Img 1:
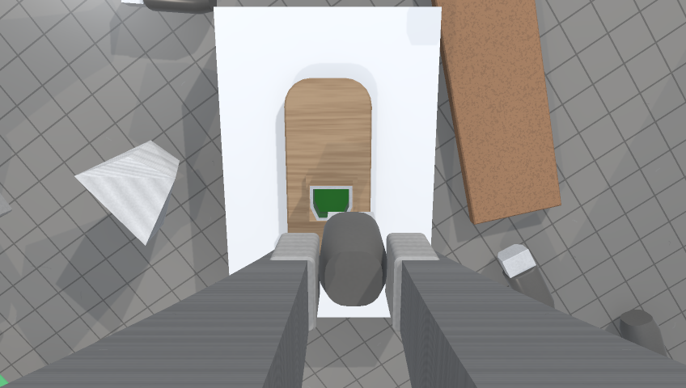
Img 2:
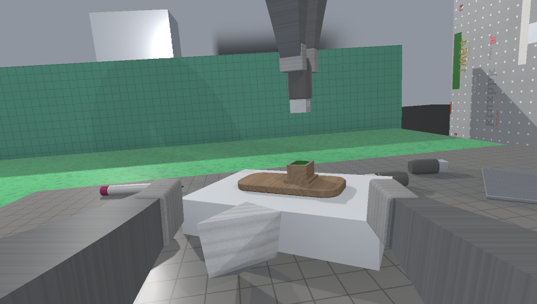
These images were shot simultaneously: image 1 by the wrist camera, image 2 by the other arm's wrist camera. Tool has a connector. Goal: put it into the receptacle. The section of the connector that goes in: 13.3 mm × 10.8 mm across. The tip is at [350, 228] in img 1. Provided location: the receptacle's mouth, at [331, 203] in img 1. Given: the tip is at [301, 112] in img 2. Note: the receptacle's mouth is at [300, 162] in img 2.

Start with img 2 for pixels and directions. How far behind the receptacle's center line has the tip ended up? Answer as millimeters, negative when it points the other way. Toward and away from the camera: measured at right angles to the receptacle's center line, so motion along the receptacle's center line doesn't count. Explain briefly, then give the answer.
Img 2: tip at [301, 112], receptacle at [300, 162]
Img 1: tip at [350, 228], receptacle at [331, 203]
Let g be the gap along the axis, d the offset away from img 2's camera, and s the offset to the right in img 2
s ≈ 2.2 mm
In img 2 it looks 35.3 mm out along the axis: 0.98 g + 0.21 d = 35.3
In img 1 it looks 6.5 mm across the axis (right is positive): 0.89 d + 0.45 s = 6.5
Solving: g = 34.7 mm, d = 6.2 mm
Final answer: 6.2
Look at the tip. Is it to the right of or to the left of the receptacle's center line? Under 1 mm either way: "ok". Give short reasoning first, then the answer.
Tip at [301, 112], receptacle at [300, 162]
Gap along the axis ≈ 34.7 mm
Pushed straight in, it lands at [303, 160]
Its miss has a component of 3.1 px to the right
Scale that way ≈ 1.41 px/mm
Offset = 3.1 / 1.41 = 2.2 mm
Final answer: Right
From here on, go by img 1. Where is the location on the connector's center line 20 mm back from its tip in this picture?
[352, 252]
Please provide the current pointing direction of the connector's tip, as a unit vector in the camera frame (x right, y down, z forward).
[0.00, -0.22, 0.98]
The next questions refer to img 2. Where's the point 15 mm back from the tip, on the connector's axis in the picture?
[300, 90]
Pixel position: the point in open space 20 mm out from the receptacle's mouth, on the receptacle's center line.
[299, 134]
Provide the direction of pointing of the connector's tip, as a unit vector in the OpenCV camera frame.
[0.06, 0.98, 0.18]
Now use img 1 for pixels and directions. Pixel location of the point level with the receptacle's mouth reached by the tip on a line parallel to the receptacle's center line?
[348, 202]
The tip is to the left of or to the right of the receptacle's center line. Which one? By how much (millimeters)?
6.6 mm right
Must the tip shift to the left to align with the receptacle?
Yes
